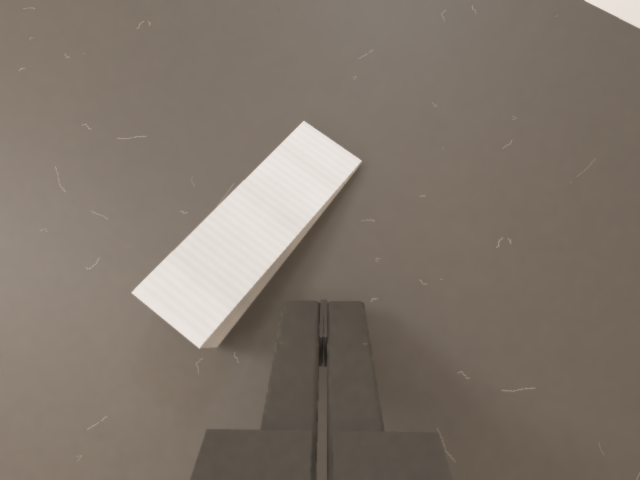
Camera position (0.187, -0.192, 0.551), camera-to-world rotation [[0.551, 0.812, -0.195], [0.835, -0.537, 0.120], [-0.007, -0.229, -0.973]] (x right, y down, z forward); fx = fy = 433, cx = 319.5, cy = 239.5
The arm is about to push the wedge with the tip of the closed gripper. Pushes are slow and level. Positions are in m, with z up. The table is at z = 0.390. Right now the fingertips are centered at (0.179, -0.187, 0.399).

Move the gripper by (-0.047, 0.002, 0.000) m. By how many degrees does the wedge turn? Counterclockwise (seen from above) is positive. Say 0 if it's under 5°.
36

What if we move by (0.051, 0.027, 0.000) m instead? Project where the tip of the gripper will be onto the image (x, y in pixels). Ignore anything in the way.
(476, 398)

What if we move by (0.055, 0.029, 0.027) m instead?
(525, 419)
